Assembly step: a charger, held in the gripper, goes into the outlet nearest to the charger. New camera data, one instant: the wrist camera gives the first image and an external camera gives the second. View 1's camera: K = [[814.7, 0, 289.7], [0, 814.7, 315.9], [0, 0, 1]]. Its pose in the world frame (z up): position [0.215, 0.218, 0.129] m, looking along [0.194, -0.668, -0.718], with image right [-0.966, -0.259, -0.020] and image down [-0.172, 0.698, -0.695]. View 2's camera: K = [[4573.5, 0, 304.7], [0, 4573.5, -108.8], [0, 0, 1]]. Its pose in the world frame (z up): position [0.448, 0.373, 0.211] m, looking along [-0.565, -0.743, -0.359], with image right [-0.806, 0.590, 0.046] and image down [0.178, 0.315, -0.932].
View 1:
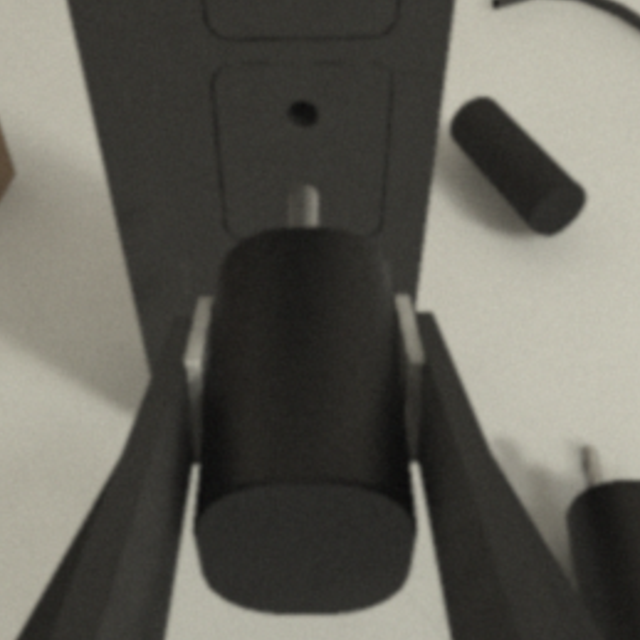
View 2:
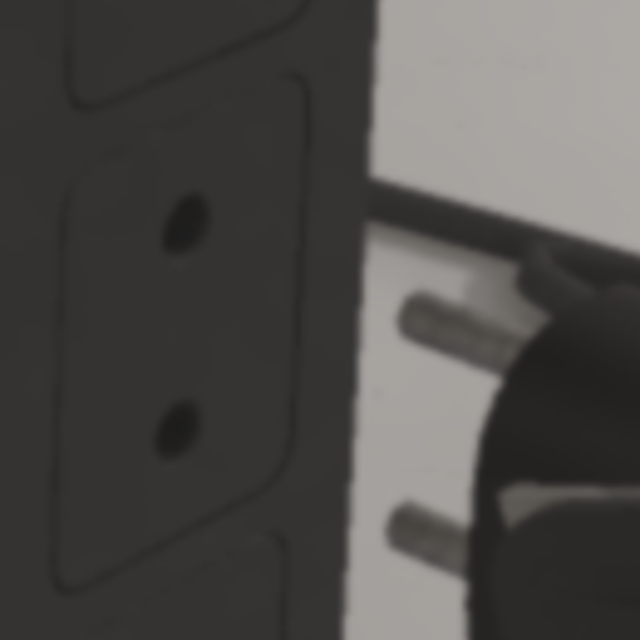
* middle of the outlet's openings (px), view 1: [302, 159]
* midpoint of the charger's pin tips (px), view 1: [303, 239]
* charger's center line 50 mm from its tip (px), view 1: [304, 500]
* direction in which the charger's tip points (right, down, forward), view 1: [0.01, -0.72, 0.70]
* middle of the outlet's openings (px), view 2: [182, 332]
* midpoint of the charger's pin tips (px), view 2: [403, 418]
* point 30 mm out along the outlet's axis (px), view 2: [469, 450]
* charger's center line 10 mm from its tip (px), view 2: [502, 459]
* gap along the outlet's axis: 23.3 mm
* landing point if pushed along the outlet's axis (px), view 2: [183, 328]
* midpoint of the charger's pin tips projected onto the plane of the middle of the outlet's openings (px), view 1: [302, 158]
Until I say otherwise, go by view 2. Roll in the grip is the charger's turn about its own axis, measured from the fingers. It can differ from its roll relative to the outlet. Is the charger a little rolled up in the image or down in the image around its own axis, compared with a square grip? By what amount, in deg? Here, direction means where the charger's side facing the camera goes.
0.0°
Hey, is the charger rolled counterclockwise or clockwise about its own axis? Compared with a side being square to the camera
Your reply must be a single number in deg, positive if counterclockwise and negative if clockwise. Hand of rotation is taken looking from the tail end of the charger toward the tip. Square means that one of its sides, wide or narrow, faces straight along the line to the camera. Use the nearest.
+32.9
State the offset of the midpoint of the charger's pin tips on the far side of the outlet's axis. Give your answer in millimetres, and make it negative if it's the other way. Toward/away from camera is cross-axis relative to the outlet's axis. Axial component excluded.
-0.2
